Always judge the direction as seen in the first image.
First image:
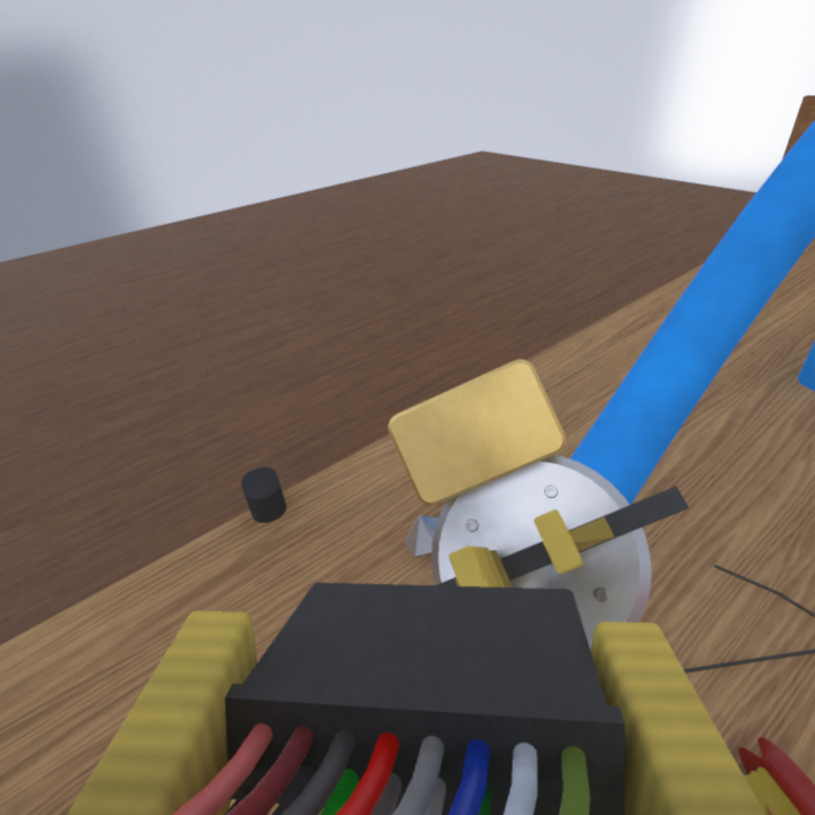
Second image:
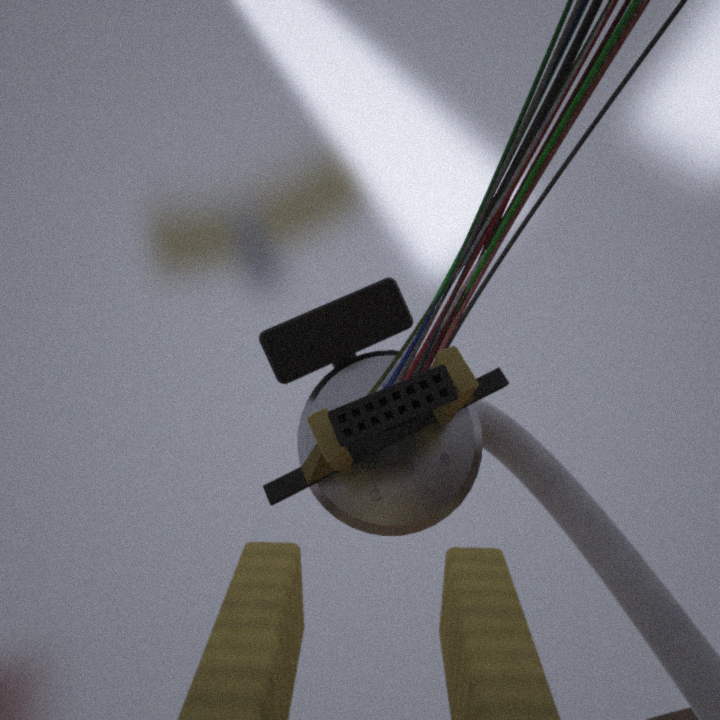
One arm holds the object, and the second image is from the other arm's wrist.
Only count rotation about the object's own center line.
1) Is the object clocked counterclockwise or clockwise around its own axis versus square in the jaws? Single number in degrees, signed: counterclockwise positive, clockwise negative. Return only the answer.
4
